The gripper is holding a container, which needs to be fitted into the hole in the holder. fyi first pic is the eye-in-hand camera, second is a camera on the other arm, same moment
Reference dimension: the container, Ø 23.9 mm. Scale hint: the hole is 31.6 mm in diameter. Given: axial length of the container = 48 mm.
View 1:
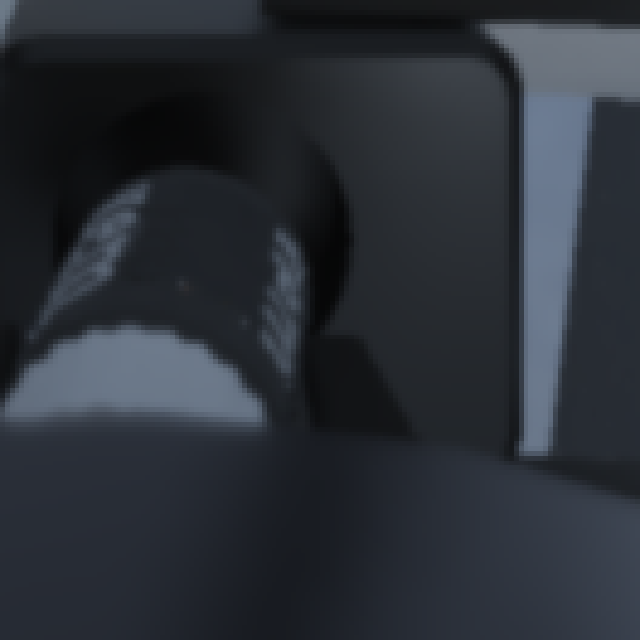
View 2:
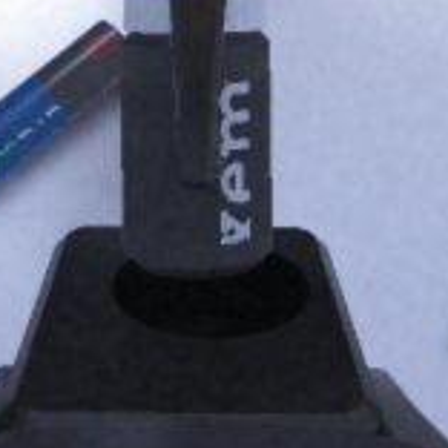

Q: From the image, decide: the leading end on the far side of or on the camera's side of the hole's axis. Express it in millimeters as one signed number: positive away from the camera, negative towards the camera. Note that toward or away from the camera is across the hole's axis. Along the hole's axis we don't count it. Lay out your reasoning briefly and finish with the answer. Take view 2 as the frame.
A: View 2: leading end at [197, 256], hole at [210, 283]
View 1: leading end at [192, 277], hole at [203, 242]
Let g be the gap along the axis, d the offset away from view 2's camera, and s the offset to the right in view 2
s ≈ -2.1 mm
In view 2 it looks 4.0 mm out along the axis: 0.88 g + 0.47 d = 4.0
In view 1 it looks -1.4 mm across the axis (right is positive): -0.99 d + 0.11 s = -1.4
Solving: g = 3.9 mm, d = 1.2 mm
So: 1.2
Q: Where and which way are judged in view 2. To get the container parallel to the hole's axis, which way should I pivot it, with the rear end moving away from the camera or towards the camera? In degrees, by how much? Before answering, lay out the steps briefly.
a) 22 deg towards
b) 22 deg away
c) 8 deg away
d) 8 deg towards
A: If it were straight, the container would be seen about 64° from end-on
It's seen about 72° from end-on
Its rear end leans 72 - 64 = 8° away from the camera, so its leading end points towards the camera
So: d
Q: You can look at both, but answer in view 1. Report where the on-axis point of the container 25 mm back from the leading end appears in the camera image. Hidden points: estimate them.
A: [157, 398]
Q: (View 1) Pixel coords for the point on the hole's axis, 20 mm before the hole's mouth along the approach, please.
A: [210, 324]
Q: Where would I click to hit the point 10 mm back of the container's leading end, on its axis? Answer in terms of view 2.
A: [196, 194]
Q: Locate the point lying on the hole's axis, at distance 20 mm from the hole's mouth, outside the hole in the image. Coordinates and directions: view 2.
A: [212, 163]
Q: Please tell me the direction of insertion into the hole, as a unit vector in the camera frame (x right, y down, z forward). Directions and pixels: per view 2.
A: [-0.01, 0.99, 0.17]
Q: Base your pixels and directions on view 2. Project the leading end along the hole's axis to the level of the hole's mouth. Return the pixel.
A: [197, 279]
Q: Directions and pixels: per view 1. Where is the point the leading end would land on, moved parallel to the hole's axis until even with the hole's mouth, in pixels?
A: [191, 262]
